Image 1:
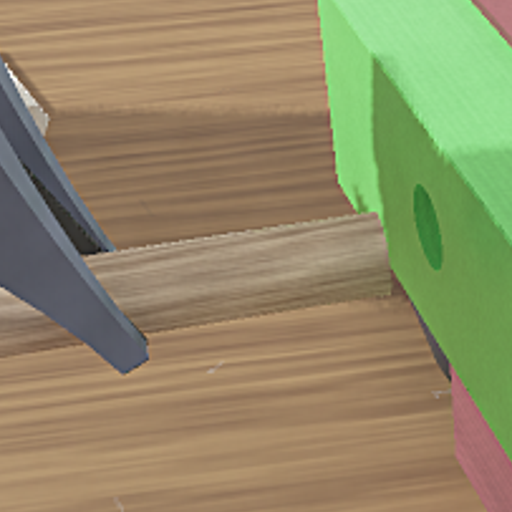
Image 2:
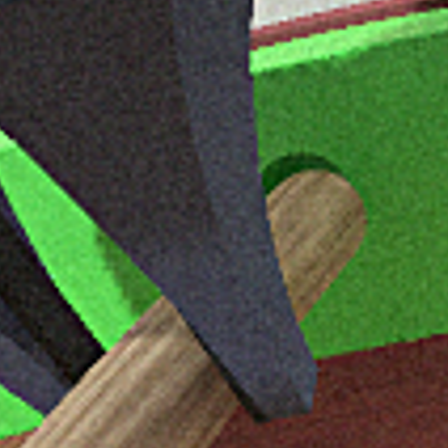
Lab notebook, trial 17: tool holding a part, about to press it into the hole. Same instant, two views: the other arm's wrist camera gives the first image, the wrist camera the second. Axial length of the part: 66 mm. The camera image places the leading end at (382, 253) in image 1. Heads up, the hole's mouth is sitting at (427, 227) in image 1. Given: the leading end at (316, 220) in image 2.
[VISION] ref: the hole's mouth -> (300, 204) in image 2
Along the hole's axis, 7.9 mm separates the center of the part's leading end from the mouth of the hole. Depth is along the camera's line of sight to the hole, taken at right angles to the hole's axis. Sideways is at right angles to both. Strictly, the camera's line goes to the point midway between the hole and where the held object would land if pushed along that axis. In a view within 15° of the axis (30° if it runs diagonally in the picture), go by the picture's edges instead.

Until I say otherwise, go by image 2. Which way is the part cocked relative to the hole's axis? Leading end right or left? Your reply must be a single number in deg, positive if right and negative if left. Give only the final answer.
5
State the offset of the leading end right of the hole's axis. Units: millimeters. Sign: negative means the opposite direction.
2.4
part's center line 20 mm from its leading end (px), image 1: (237, 276)
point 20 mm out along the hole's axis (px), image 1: (290, 259)
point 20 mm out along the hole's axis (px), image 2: (255, 267)
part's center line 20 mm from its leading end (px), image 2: (248, 293)
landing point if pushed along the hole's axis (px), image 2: (331, 198)
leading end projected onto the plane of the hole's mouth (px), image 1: (436, 241)
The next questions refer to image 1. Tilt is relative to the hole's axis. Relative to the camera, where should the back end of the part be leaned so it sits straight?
Toward the camera
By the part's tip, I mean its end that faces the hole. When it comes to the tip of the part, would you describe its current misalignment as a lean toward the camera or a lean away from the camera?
Toward
